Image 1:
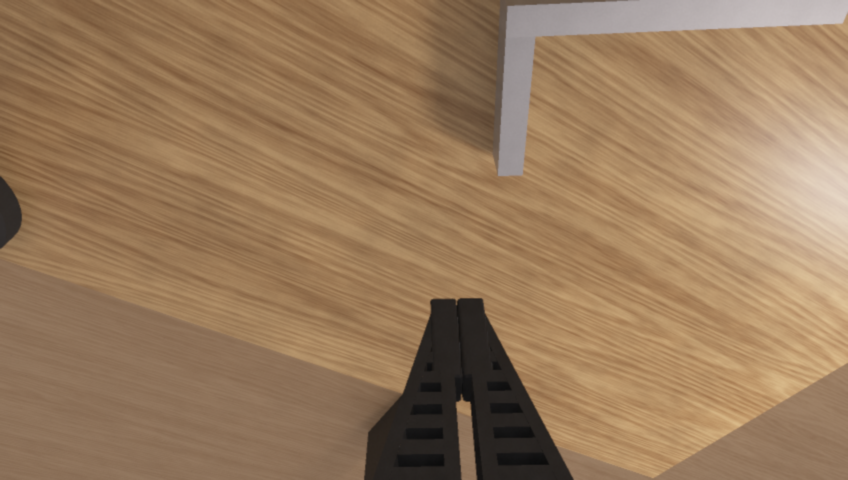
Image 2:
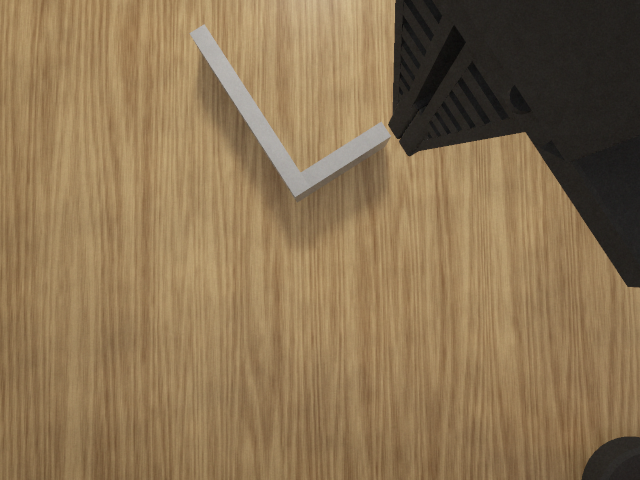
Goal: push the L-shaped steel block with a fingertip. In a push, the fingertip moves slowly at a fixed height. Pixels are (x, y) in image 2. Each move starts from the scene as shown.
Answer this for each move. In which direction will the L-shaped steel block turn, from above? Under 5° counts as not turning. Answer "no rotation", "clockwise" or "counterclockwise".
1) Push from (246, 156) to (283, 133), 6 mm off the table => no rotation
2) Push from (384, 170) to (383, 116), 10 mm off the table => counterclockwise
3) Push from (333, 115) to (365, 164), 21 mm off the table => clockwise
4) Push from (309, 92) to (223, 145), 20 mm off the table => counterclockwise
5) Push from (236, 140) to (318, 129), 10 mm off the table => no rotation
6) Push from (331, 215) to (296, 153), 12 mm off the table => no rotation
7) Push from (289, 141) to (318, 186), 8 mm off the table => no rotation
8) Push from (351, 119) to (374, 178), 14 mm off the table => clockwise
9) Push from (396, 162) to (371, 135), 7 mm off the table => counterclockwise
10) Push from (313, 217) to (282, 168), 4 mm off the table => clockwise
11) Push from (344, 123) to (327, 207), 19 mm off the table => clockwise
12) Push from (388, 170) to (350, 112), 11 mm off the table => counterclockwise
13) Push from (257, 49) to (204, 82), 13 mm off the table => counterclockwise
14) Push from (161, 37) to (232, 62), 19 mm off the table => clockwise
